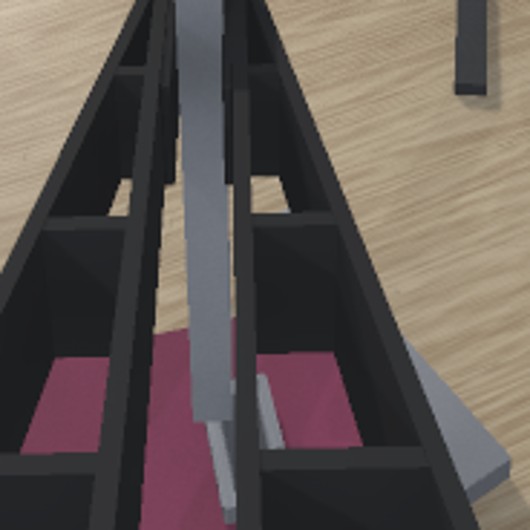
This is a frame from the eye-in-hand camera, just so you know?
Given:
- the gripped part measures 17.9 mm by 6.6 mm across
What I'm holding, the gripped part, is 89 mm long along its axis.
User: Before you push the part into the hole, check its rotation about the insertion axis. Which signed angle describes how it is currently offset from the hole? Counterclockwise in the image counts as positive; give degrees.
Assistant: -11°
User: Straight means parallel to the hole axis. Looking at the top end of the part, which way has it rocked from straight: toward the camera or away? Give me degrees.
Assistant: Away from the camera, 4°
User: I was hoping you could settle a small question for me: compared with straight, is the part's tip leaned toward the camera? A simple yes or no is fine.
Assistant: Yes
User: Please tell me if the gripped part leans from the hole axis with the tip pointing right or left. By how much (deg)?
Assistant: left, 3°
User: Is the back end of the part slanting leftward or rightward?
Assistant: It slants rightward.
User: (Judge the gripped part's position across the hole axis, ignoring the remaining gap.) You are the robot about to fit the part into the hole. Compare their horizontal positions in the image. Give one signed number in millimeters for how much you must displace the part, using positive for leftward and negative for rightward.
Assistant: -4.5 mm
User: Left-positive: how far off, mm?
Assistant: 4.5 mm
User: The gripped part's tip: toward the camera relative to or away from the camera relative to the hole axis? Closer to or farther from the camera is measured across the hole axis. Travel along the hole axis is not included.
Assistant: away
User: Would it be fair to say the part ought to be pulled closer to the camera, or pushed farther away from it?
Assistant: pulled
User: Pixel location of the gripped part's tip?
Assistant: (213,378)
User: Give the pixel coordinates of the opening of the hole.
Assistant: (245,437)
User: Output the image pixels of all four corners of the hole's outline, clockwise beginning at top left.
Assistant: (217,396), (253,388), (276,480), (236,489)
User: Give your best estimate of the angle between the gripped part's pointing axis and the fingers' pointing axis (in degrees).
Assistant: 90°
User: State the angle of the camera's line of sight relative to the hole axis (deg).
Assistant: 36°
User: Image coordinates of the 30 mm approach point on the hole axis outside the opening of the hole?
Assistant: (233,317)
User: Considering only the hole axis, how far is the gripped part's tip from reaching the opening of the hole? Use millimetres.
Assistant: 12.0 mm
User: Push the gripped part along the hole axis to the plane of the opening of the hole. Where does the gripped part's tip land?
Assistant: (218,423)
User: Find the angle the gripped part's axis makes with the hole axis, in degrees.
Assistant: 5°
